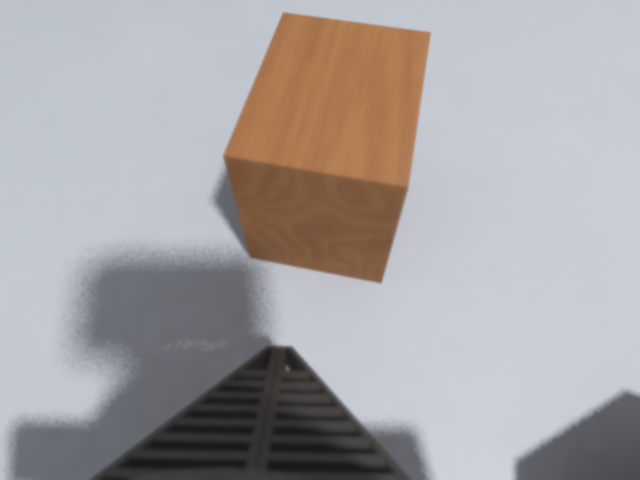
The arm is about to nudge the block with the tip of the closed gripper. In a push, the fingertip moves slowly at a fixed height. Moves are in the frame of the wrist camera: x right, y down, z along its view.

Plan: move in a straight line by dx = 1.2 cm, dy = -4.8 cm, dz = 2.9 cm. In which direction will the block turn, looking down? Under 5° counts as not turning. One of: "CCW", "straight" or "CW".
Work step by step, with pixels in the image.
The push goes from (279, 355) to (327, 175).
In the image, it goes mostly up.
The center of mass is at (334, 153). Projected to the push's height, it's at (334, 148).
The push's line passes through the center of mass.
Pushing up, through the center of mass, slides it with almost no turn.
Answer: straight

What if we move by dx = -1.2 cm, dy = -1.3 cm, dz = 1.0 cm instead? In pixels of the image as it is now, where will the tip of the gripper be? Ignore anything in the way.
(240, 297)

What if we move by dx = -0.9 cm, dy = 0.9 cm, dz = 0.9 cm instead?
(247, 378)

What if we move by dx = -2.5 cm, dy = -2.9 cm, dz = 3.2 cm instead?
(210, 236)
